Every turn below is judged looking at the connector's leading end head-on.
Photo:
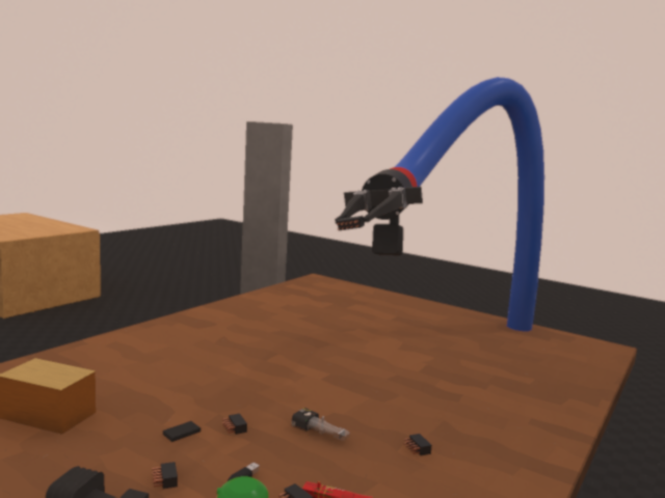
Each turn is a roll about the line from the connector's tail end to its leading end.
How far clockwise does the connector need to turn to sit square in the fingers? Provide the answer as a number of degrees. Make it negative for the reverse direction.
5
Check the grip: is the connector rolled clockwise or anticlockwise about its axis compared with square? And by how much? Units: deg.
anticlockwise, 5°
